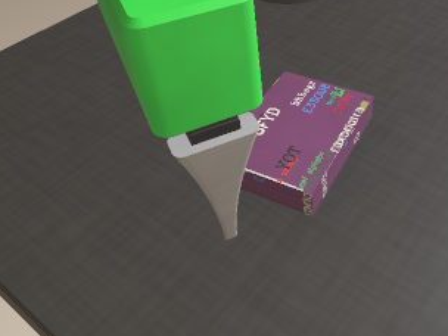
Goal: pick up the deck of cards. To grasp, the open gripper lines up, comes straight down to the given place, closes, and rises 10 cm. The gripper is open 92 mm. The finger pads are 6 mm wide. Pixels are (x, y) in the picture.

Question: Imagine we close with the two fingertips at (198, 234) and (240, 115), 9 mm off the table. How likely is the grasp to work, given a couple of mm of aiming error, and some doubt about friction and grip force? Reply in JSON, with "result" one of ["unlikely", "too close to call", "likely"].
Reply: {"result": "unlikely"}
